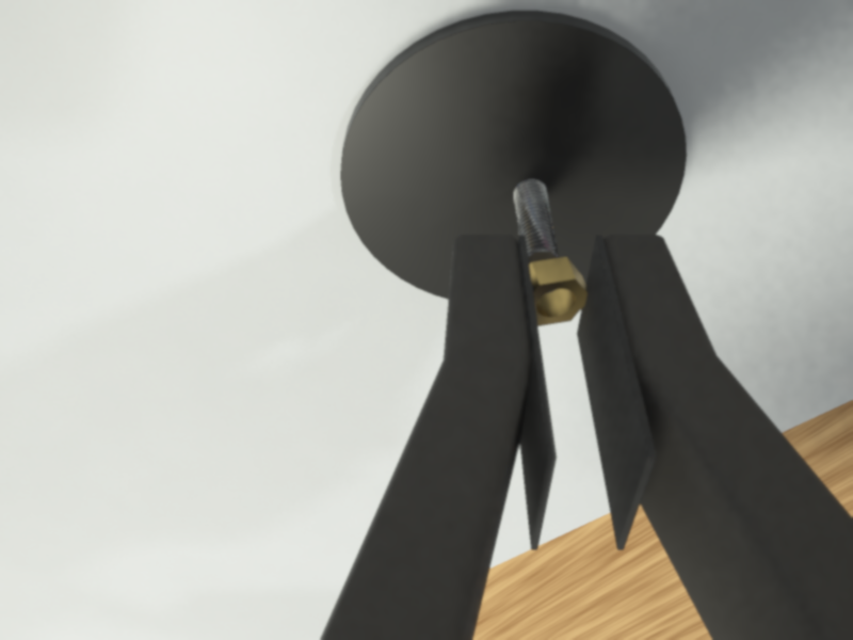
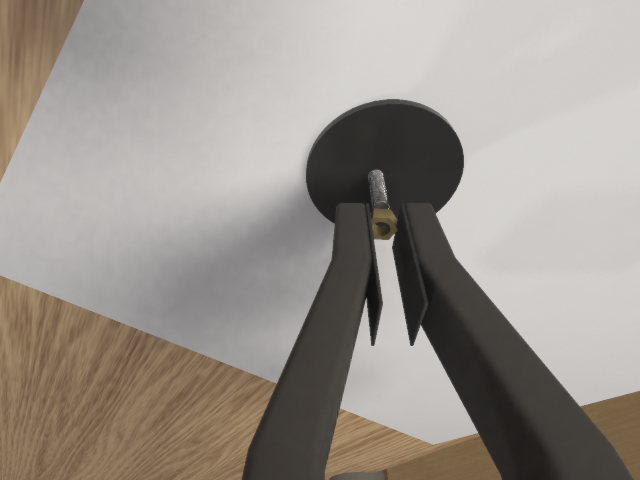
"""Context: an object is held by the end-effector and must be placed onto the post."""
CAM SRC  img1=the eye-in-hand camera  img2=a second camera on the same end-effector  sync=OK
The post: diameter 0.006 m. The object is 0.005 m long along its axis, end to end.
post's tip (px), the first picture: (541, 263)
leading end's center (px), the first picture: (547, 280)
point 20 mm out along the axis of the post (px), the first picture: (555, 355)
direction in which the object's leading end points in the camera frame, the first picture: [-0.16, -0.73, 0.67]
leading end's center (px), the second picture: (381, 219)
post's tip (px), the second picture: (381, 207)
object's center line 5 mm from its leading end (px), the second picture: (381, 228)
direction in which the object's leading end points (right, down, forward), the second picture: [0.16, -0.67, 0.72]
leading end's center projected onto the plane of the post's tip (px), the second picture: (379, 210)
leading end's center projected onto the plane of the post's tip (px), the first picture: (543, 259)
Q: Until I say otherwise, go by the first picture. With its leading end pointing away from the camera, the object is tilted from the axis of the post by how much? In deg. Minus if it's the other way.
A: -4
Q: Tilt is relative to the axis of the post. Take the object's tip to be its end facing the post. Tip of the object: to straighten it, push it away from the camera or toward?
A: Away
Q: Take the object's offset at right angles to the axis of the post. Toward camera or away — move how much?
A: 1 mm away from the camera.
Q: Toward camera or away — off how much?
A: 1 mm toward the camera.
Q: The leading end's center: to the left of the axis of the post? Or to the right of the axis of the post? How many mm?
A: 0 mm
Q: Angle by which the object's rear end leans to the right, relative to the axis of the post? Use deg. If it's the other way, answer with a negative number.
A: 8
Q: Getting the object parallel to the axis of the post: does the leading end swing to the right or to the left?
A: right
